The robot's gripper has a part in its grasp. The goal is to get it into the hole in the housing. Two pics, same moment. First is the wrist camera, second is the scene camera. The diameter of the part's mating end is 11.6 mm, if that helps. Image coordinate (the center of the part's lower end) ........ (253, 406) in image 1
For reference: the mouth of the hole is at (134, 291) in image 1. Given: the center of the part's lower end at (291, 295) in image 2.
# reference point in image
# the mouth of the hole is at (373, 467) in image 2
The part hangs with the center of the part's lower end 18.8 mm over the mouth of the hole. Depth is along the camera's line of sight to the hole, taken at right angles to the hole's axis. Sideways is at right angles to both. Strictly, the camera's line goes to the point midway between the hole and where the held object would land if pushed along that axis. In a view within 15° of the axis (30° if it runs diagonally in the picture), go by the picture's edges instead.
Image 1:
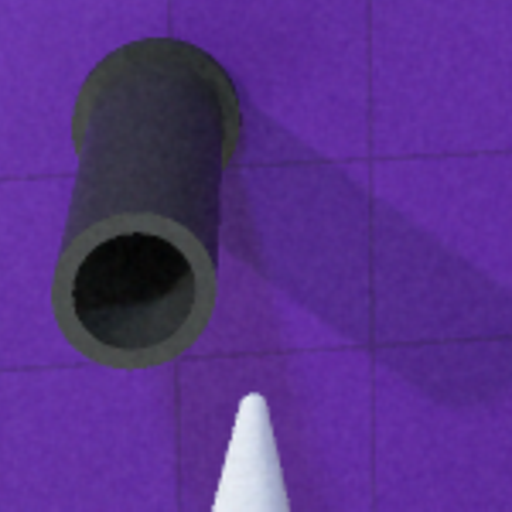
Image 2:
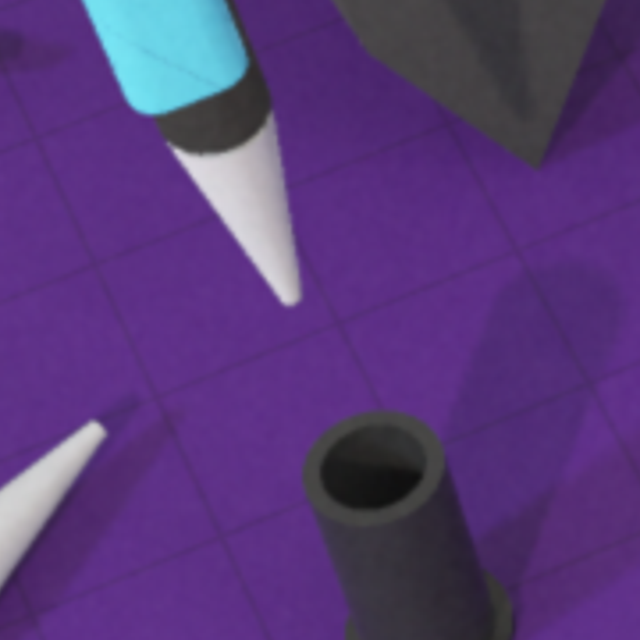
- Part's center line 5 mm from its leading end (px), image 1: (252, 447)
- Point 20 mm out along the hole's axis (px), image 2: (335, 358)
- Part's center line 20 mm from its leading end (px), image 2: (244, 182)
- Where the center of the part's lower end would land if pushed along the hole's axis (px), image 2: (327, 398)
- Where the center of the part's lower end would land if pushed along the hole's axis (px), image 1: (253, 273)
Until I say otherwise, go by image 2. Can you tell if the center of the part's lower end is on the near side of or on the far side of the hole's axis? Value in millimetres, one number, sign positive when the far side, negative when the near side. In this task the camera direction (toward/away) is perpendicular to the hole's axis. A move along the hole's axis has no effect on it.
11.6
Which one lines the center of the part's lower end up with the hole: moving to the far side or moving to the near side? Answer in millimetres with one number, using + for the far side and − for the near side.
-11.6
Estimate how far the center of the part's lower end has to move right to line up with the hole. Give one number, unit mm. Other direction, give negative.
2.3
